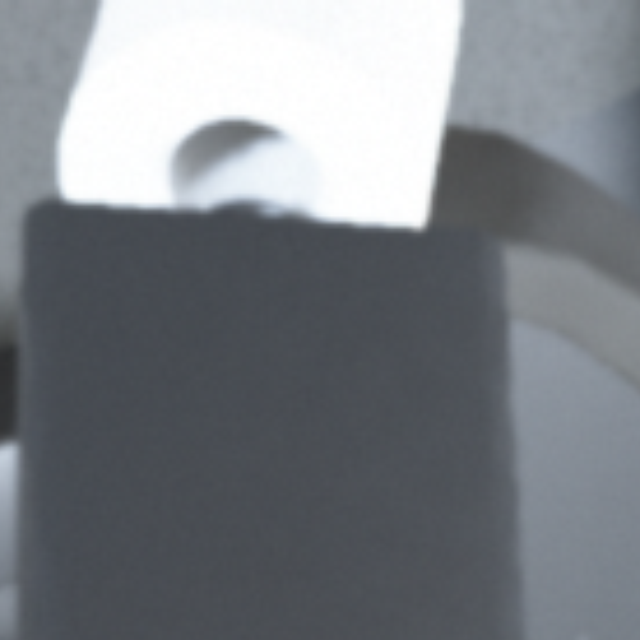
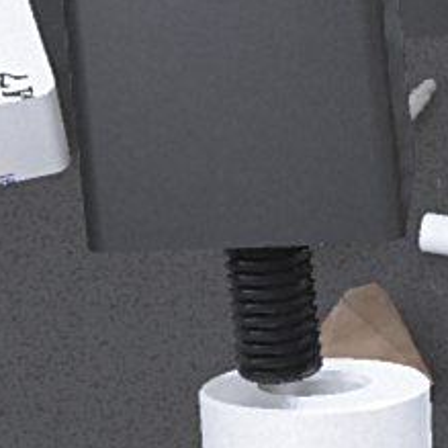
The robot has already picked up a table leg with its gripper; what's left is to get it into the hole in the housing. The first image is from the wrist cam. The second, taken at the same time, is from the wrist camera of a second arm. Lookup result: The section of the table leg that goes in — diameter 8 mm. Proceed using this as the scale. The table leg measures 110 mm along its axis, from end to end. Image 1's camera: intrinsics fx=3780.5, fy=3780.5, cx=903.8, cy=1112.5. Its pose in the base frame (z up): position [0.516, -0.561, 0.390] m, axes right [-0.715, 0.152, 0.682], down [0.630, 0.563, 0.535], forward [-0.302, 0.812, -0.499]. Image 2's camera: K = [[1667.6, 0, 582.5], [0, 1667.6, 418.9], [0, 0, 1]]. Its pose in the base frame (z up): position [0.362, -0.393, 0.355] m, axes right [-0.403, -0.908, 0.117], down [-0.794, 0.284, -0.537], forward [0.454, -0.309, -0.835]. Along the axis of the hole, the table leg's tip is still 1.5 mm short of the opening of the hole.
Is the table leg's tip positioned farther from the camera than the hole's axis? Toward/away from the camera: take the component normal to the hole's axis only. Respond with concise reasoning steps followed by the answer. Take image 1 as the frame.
Image 1: tip at (249, 251), hole at (242, 191)
Image 2: tip at (280, 369), hole at (315, 382)
Let g be the gap along the axis, d the offset away from image 1's camera, and s the offset to the right in image 1
s ≈ 1.2 mm
In image 1 it looks 3.2 mm out along the axis: 0.53 g + 0.85 d = 3.2
In image 2 it looks 1.4 mm out along the axis: 0.97 g + 0.06 d - 0.22 s = 1.4
Solving: g = 1.5 mm, d = 2.8 mm
So: yes
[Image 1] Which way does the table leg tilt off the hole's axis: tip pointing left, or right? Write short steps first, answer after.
Tip at (249, 251)
30 mm back along its center line: (261, 574)
If it were straight, that would be at (176, 556)
The difference has a component of 86.5 px right
At about 19.34 px/mm, that's 86.5 / 19.34 = 4.5 mm
Its tail end leans asin(4.5 / 30) = 9° that way, so its tip points left
So: left
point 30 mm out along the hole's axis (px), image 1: (168, 492)
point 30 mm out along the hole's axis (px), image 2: (297, 48)
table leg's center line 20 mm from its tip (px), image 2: (258, 153)
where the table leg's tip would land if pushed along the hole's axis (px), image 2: (281, 385)
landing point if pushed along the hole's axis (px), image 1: (252, 237)
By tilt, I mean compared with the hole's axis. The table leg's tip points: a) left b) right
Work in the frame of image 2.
b
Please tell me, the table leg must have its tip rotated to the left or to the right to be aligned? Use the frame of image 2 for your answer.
To the left.
